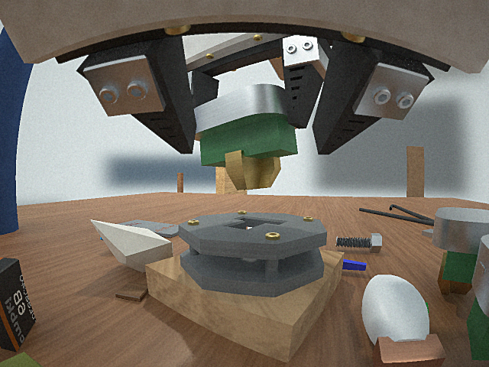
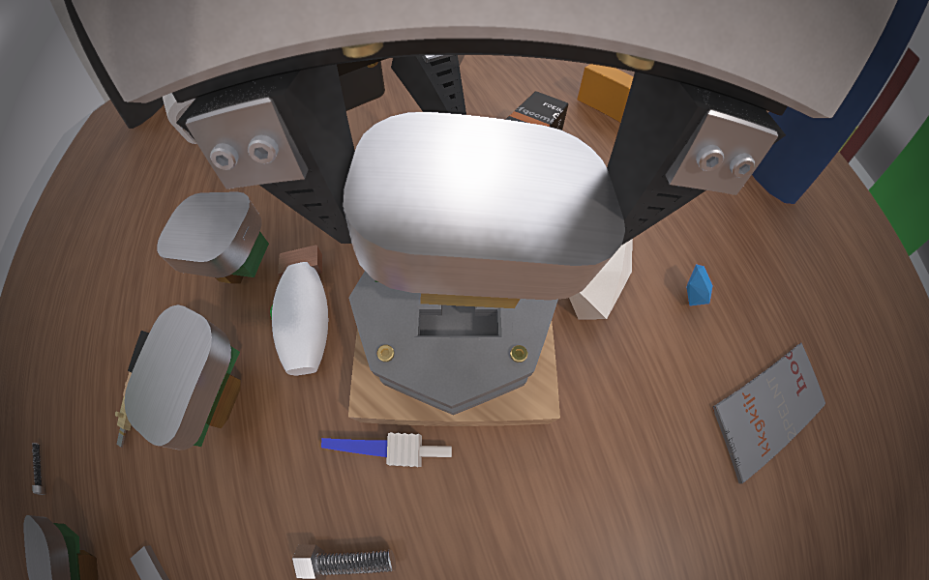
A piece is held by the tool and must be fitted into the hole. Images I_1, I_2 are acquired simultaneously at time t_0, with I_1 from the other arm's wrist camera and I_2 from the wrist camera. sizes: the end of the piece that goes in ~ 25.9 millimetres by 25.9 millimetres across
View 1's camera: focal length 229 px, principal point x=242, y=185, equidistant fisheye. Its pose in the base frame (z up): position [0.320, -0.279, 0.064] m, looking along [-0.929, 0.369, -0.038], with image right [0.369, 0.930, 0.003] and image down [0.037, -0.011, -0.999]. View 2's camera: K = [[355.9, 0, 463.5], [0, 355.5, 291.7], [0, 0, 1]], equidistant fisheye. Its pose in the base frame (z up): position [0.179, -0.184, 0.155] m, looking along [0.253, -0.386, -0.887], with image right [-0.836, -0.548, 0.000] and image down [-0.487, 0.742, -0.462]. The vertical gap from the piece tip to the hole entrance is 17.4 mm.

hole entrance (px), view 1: x=250, y=222
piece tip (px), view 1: x=250, y=189
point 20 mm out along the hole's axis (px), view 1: x=251, y=184
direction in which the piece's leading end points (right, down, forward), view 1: [0.09, 1.00, -0.04]
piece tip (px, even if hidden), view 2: x=463, y=281
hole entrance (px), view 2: x=458, y=298
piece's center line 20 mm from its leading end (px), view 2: x=473, y=245
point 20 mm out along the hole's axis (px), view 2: x=457, y=269
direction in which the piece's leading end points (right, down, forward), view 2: [-0.12, 0.45, 0.89]
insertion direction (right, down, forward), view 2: [0.00, 0.46, 0.89]
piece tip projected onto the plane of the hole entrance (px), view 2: x=463, y=305
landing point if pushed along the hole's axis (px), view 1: x=250, y=221
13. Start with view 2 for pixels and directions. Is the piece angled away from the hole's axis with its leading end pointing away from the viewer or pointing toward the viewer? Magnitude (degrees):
1° away
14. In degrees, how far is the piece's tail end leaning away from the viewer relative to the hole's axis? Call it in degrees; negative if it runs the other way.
-1
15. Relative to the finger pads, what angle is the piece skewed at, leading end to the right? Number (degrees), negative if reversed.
-7
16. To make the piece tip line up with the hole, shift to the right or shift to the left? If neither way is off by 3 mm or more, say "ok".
ok
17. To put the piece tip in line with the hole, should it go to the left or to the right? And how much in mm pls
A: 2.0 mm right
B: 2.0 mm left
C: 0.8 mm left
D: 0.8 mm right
B
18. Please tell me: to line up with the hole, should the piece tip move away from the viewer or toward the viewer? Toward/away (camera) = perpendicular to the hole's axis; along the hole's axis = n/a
away
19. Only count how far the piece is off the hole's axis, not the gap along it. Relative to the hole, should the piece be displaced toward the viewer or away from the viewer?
Away from the viewer
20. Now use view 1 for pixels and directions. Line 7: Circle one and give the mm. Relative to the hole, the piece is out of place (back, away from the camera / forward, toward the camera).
Back, away from the camera, 3.4 mm
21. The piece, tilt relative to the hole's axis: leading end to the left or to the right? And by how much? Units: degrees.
6° right
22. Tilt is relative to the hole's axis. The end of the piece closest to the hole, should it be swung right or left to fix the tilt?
It should be swung left.
